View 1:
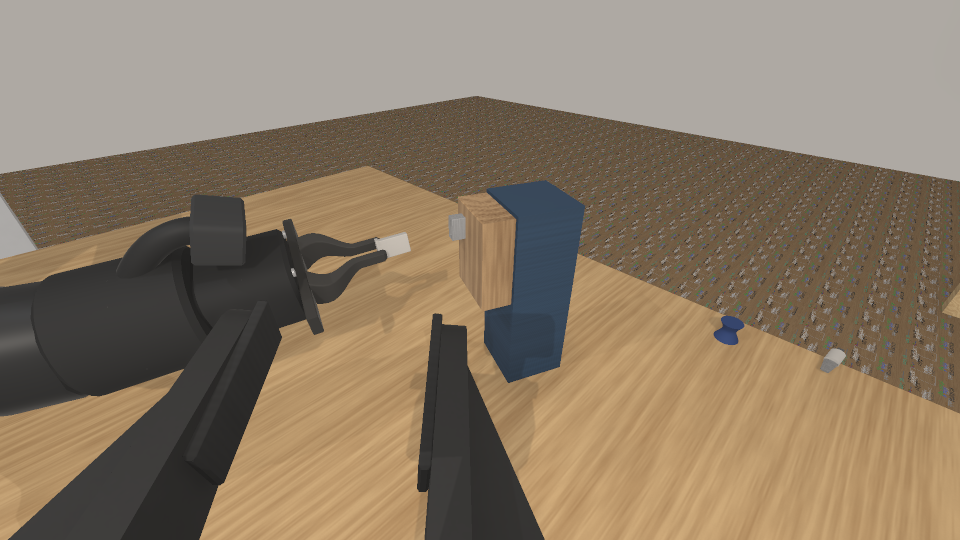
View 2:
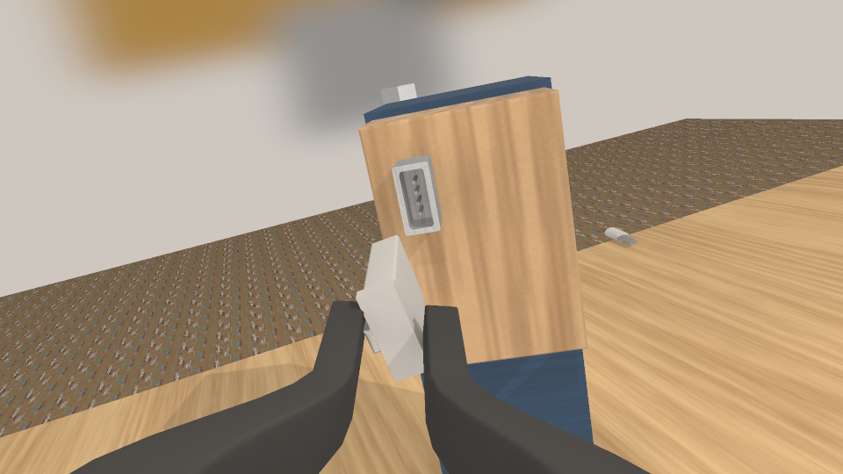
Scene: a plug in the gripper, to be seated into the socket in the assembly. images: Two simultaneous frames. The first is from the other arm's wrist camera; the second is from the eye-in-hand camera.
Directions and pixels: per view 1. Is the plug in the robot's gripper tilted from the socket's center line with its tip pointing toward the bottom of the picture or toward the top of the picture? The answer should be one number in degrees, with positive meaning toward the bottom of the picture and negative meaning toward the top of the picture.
-6
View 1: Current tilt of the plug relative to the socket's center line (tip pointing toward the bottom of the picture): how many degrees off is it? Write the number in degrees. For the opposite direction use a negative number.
-6
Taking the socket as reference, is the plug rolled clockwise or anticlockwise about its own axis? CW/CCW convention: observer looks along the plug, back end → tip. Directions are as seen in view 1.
Anticlockwise
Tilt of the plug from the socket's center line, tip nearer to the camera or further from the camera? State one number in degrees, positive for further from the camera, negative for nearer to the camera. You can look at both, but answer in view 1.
+1
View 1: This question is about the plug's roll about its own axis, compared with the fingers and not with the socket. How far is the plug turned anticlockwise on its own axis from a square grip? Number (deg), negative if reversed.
+25
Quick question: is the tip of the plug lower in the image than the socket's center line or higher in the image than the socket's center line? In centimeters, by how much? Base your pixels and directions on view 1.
0.4 cm lower
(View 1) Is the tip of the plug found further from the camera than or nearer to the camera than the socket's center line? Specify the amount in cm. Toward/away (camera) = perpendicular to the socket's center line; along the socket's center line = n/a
0.4 cm further
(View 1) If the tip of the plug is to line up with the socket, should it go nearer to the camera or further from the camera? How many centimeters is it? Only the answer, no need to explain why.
0.4 cm nearer
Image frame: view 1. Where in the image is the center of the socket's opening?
[450, 228]
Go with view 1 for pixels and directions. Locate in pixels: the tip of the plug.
[408, 241]
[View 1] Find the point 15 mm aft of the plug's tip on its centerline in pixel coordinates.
[386, 247]
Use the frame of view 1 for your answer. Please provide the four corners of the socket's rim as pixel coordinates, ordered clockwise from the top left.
[448, 217], [451, 220], [452, 238], [449, 235]
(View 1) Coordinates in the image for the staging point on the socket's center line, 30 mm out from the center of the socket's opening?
[407, 235]
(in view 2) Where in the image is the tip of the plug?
[398, 270]
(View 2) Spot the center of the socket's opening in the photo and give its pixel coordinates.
[416, 199]
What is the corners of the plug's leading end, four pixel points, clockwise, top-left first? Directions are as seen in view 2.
[370, 243], [397, 233], [424, 296], [398, 305]
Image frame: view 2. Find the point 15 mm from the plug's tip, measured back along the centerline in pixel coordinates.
[395, 312]
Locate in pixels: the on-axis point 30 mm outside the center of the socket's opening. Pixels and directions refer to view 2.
[403, 239]
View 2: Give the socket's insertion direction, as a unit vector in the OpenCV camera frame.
[0.07, -0.30, 0.95]
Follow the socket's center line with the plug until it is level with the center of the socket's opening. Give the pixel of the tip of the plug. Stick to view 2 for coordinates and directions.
[412, 224]
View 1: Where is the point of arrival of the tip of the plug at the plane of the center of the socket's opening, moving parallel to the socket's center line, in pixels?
[449, 234]
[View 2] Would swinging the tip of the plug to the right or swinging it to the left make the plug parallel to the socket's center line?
Right
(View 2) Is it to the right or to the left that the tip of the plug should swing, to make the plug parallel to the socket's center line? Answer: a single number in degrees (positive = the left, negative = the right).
-6
